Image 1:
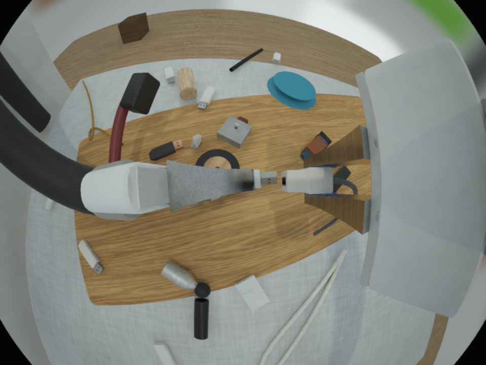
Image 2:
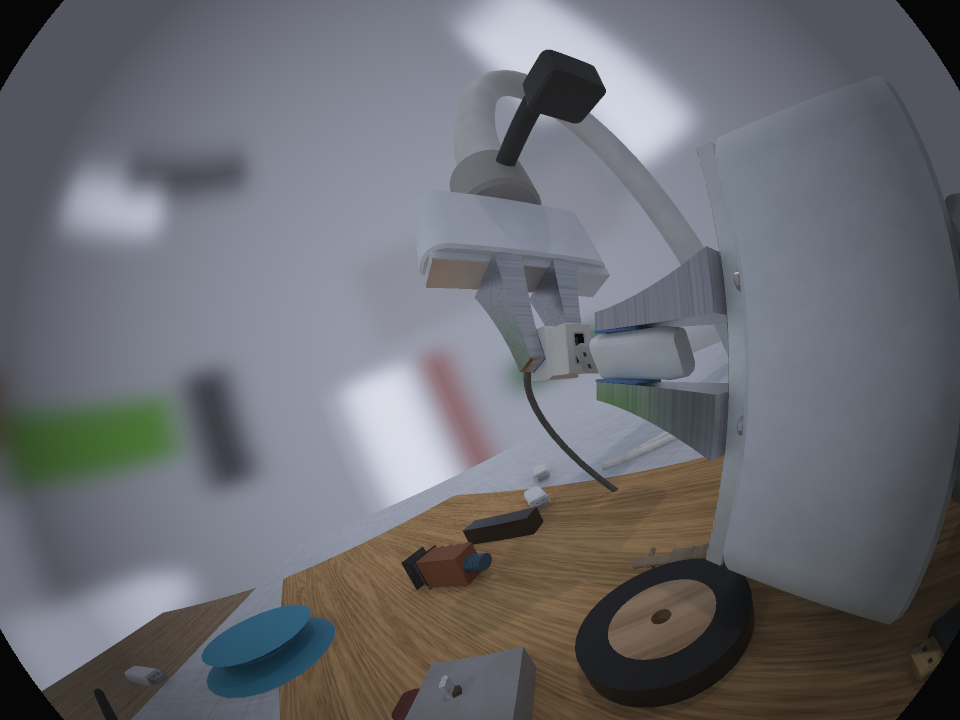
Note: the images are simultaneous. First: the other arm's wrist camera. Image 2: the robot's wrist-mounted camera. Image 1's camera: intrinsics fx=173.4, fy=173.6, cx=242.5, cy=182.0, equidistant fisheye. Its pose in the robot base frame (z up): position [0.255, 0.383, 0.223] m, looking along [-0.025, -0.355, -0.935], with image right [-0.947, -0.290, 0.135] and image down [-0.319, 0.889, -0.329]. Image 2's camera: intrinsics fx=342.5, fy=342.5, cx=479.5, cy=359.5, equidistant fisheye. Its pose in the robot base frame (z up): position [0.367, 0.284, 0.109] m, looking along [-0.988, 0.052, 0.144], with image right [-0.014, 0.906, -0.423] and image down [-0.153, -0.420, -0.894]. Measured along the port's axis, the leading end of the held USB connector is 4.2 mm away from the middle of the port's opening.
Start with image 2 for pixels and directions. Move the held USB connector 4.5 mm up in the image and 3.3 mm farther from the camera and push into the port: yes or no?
No. Swing the held USB connector's tail end 5° up in the image, pivoting on its tip. Roll it 26° clockwise, as seen from its tail end. Then make that move, and push it straight in.
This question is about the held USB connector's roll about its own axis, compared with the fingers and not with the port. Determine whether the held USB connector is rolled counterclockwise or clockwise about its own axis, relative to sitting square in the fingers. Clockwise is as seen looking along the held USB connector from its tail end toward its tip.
Counterclockwise
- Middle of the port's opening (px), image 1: (283, 181)
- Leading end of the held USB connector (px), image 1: (276, 177)
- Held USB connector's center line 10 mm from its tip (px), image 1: (263, 178)
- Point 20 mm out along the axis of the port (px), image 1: (255, 181)
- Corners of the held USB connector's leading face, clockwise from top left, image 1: (276, 171), (277, 176), (276, 184), (276, 178)
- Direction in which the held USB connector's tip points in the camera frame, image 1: [0.99, -0.07, -0.11]
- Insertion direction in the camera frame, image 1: [1.00, -0.02, -0.04]
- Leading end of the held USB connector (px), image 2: (582, 358)
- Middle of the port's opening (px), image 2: (580, 347)
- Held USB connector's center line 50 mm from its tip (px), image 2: (681, 352)
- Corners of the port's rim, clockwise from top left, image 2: (574, 333), (583, 333), (585, 362), (576, 362)
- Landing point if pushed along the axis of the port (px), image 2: (576, 359)
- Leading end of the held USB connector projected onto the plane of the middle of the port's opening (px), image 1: (282, 177)
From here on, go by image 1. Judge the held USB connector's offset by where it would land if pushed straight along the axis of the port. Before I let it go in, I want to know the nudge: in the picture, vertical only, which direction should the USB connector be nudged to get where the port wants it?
Down
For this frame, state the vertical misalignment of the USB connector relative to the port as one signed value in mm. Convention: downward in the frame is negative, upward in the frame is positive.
+2.5 mm
